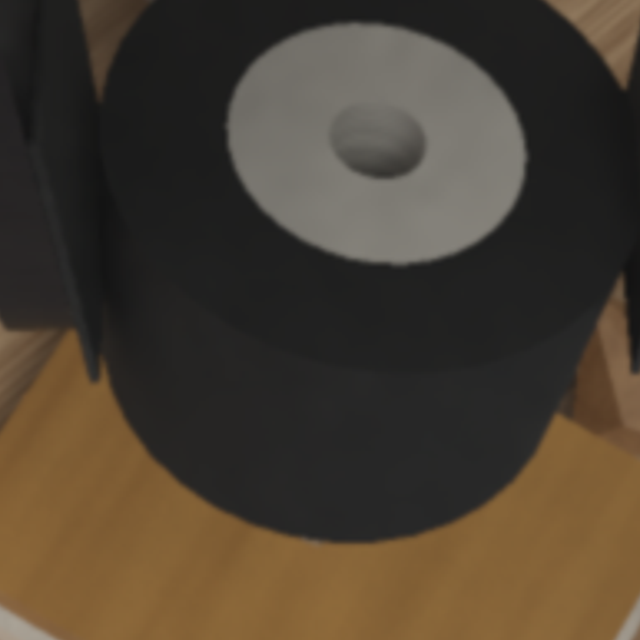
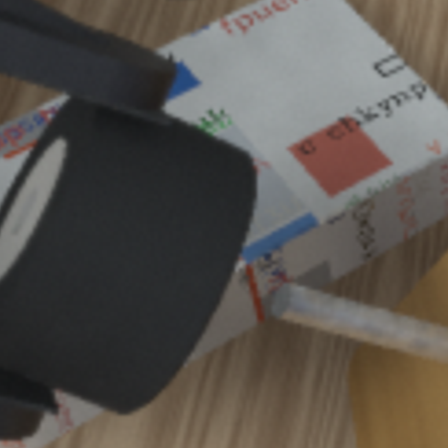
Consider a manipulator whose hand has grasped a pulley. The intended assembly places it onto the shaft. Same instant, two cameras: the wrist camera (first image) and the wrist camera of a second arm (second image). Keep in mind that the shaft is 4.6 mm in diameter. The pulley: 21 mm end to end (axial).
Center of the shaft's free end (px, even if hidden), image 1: (328, 387)
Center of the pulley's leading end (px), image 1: (333, 345)
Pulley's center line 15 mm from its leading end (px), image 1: (363, 206)
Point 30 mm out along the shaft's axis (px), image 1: (344, 193)
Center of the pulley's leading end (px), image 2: (187, 282)
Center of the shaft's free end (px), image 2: (281, 300)
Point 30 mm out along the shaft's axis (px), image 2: (60, 238)
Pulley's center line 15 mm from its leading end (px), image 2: (73, 232)
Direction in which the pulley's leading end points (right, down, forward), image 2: [0.79, 0.45, 0.42]
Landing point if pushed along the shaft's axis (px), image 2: (289, 310)
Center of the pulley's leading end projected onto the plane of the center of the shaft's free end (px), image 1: (326, 421)
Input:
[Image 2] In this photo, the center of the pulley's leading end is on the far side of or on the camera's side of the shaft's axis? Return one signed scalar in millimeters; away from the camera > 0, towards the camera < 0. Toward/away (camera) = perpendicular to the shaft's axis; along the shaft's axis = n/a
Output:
-3
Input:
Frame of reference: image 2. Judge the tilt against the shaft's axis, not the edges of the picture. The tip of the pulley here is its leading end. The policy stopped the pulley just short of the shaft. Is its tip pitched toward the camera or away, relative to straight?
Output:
Its tip is pitched toward the camera.
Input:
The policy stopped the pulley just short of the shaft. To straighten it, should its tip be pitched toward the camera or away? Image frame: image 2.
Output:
Its tip should be pitched away from the camera.
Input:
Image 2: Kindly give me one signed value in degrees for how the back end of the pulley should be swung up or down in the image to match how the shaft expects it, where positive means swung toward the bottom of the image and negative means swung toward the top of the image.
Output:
+8°
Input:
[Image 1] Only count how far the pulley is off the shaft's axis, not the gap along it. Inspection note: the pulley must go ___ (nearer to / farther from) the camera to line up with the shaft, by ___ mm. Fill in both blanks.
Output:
Farther from, 3 mm
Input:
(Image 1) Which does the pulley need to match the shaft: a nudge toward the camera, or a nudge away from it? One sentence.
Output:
It needs a nudge away from the camera.
